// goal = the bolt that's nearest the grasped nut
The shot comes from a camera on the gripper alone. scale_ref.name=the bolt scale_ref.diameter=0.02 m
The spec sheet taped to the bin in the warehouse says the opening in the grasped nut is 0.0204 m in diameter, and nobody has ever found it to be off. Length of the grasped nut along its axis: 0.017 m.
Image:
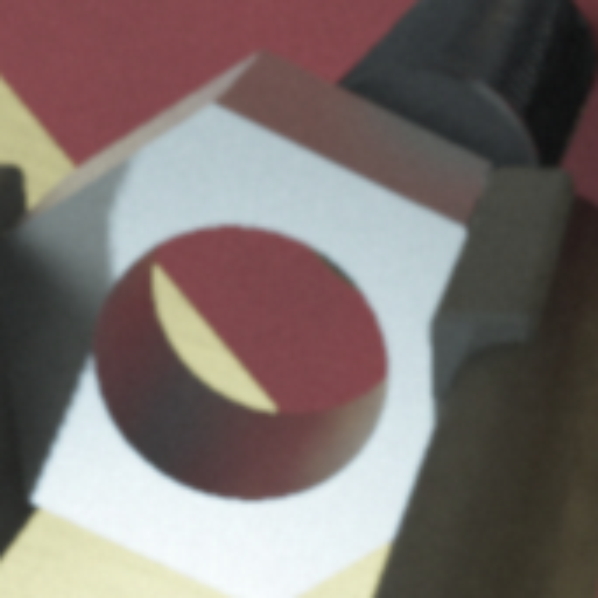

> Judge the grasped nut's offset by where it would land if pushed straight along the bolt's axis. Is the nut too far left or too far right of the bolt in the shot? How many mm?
Left, 9.3 mm

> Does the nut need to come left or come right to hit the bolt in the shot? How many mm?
Right, 9.3 mm

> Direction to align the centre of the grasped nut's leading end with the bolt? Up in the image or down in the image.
Up

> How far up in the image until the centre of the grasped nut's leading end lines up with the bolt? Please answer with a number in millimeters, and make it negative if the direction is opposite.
7.1

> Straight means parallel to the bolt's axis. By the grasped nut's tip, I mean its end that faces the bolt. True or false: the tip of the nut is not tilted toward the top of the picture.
False

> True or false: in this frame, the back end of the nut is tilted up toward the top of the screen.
False
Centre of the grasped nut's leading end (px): [288, 287]
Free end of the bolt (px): [414, 187]
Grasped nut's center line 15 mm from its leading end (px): [247, 356]
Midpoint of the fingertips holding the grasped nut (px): [267, 335]
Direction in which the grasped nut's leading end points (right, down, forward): [0.00, -0.30, 0.95]
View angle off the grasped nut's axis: 22°
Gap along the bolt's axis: 2.9 mm
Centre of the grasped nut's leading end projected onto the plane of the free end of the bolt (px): [296, 277]
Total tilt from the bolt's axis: 3°
